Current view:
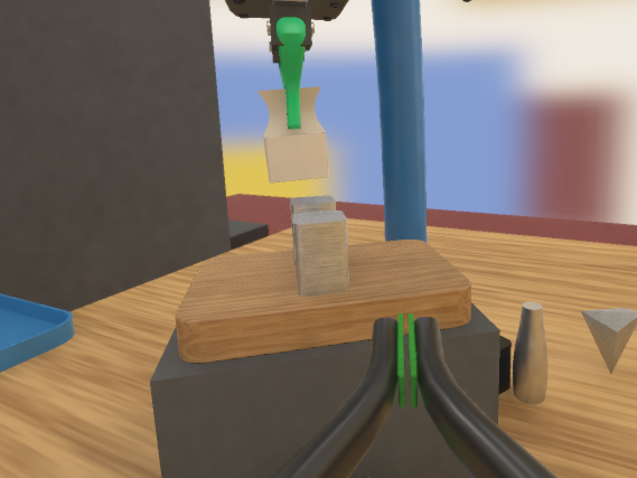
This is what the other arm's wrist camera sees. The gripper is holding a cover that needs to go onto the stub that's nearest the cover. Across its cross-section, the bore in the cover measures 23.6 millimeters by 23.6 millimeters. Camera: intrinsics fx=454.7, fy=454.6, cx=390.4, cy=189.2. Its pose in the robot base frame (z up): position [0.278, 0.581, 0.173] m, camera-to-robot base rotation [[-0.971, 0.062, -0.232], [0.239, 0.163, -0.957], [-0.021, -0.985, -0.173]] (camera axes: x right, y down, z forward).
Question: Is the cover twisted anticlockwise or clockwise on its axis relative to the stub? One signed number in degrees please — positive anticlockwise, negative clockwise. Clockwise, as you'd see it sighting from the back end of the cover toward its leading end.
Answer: -2.1

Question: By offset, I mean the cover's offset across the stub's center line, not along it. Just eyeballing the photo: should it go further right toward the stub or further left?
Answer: It should go further right.

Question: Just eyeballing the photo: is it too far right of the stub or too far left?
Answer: It's too far left.

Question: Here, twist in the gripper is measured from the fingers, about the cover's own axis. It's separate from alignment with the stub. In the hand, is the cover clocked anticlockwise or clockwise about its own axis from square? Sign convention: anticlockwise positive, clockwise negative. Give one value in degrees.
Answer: -2.2

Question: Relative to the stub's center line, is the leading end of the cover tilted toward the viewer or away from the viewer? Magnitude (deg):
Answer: 2.8° away

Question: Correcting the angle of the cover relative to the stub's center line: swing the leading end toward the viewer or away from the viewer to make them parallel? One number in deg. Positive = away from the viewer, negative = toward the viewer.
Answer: -2.8

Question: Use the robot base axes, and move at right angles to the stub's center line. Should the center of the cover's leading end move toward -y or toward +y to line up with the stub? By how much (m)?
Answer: Unclear from this view: somewhere between 0.0020 m +y and 0.0150 m +y. A closer look or another angle would help.

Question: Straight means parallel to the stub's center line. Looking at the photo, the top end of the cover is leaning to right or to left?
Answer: left

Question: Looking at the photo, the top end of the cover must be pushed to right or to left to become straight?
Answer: right

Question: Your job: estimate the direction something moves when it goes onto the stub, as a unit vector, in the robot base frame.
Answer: [0.00, 0.00, -1.00]

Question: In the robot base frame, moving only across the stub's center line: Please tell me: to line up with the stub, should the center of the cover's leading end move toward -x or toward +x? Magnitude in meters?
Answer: 0.0060 m -x

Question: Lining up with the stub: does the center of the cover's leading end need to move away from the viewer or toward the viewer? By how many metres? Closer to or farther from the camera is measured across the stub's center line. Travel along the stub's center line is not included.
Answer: Can't tell exactly from this view: somewhere between 0.0170 m toward and 0.0030 m toward. A closer look or another angle would help.

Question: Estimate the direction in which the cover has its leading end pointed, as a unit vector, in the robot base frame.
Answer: [-0.06, -0.05, -1.00]

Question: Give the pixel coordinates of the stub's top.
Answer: [312, 200]

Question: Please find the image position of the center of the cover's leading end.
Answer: [299, 174]

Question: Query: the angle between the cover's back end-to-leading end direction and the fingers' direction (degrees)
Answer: 4.5

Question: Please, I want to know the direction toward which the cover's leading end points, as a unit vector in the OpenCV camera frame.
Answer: [0.06, 0.97, 0.23]

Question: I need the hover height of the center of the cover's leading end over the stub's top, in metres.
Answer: 0.0134

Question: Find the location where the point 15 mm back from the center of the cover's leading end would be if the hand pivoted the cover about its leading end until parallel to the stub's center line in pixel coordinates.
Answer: [297, 147]

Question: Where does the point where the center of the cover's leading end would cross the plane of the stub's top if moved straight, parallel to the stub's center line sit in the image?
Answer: [300, 198]

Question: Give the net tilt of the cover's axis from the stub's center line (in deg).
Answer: 4.1
